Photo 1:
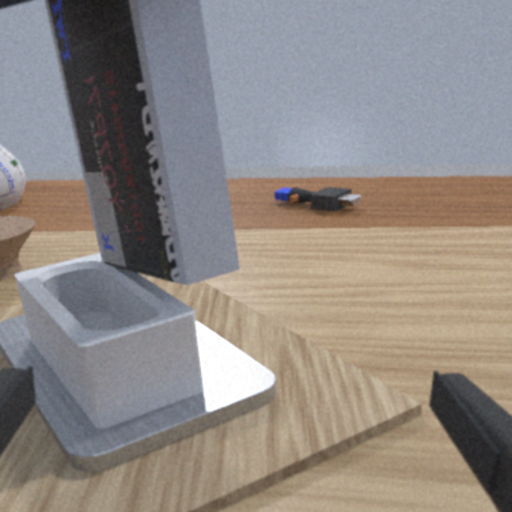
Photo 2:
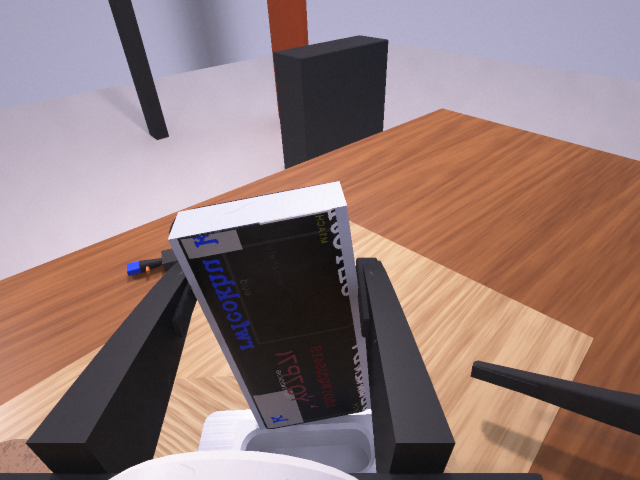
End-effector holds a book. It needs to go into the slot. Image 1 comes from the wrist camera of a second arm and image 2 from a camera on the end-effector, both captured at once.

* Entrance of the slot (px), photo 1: (95, 290)
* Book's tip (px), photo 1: (163, 265)
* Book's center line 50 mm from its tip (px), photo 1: (128, 80)
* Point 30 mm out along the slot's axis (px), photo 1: (73, 183)
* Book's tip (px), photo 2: (315, 403)
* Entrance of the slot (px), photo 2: (307, 449)
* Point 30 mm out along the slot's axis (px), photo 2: (303, 413)
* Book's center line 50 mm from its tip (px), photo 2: (294, 335)
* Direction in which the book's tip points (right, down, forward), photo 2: [0.15, 0.80, 0.58]
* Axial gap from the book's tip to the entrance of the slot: 3 mm
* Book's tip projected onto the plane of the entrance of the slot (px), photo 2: (315, 407)
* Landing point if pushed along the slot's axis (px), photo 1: (165, 277)
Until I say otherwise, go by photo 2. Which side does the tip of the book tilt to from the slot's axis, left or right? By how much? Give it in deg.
Right, 7°
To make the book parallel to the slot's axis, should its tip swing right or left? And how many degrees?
Left, 7°
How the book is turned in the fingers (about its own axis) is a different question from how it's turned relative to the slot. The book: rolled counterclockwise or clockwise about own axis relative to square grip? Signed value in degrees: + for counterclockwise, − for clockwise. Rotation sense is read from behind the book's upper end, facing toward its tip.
6
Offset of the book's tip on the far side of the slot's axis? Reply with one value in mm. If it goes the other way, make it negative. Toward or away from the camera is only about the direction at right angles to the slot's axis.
19
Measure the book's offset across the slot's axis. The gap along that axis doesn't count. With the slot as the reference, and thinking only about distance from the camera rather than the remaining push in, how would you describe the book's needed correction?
Closer to the camera
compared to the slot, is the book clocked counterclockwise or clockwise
counterclockwise
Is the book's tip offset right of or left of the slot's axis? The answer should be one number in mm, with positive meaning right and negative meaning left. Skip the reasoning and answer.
6
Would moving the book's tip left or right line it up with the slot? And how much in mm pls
Left, 6 mm
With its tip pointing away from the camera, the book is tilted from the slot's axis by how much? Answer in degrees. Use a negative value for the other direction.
-1
